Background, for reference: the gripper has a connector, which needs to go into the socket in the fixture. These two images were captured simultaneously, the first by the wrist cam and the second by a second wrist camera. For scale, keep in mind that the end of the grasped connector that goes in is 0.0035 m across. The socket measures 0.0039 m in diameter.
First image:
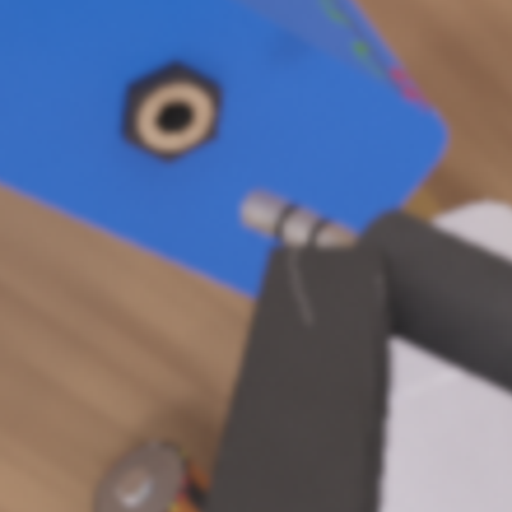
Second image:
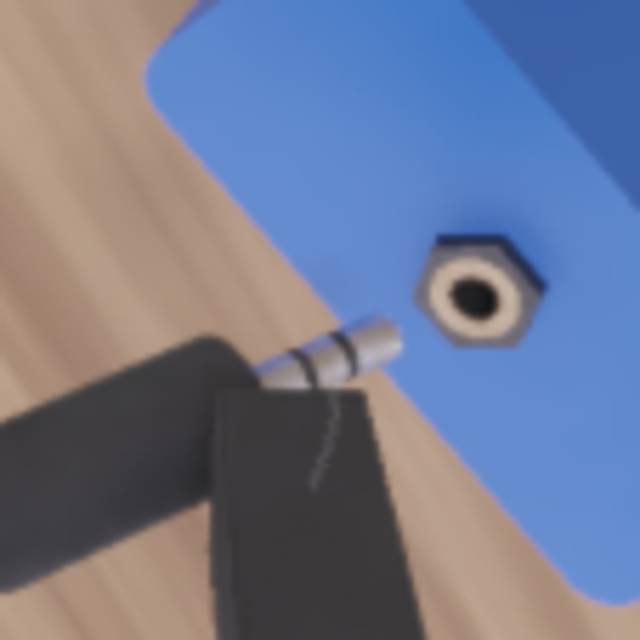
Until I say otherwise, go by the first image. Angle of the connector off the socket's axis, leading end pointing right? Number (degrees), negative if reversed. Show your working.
Leading end at [250, 205]
20 mm back along its center line: [435, 291]
If it were straight, that would be at [328, 343]
The difference has a component of 120.4 px right
At about 12.49 px/mm, that's 120.4 / 12.49 = 9.6 mm
Its tail end leans asin(9.6 / 20) = 29° that way, so its leading end points left
=> -29
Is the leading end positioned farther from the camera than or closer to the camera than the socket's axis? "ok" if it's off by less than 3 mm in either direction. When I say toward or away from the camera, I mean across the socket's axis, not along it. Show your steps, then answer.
The first image: leading end at [250, 205], socket at [175, 117]
The second image: leading end at [389, 334], socket at [475, 298]
Let g be the gap along the axis, d the offset away from the first image's camera, and s the offset to the right in the first image
s ≈ 2.0 mm
In the first image it looks 9.6 mm out along the axis: 0.58 g + 0.81 d - 0.01 s = 9.6
In the second image it looks 4.8 mm out along the axis: 0.6 g - 0.66 d + 0.46 s = 4.8
Solving: g = 10.9 mm, d = 4.1 mm
=> farther
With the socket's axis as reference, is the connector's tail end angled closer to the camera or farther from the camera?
farther
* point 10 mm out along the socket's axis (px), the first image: [208, 178]
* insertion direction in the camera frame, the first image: [-0.41, -0.55, 0.73]
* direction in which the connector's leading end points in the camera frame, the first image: [-0.82, -0.35, 0.46]
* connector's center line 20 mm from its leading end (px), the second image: [155, 439]
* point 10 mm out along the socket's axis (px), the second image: [433, 376]
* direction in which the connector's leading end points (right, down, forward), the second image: [0.82, -0.34, 0.47]
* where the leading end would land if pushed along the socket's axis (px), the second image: [436, 250]
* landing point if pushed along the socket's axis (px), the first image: [213, 138]
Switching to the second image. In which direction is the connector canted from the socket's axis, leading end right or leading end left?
right
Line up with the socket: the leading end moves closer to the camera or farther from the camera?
farther
